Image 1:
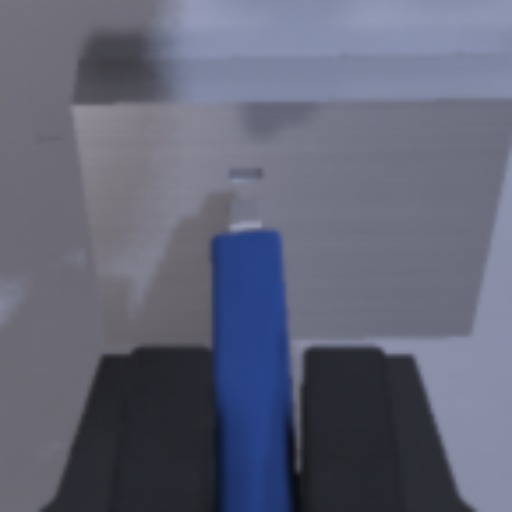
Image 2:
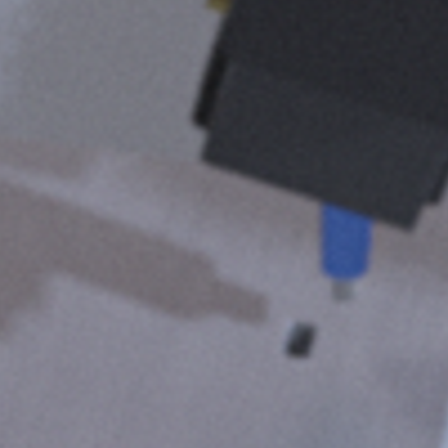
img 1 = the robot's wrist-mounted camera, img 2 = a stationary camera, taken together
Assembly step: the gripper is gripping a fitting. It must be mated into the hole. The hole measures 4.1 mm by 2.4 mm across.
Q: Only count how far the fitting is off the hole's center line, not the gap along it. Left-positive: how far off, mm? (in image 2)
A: -3.6 mm
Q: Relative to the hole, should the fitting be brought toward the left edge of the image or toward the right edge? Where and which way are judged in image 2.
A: It should be brought toward the left edge.
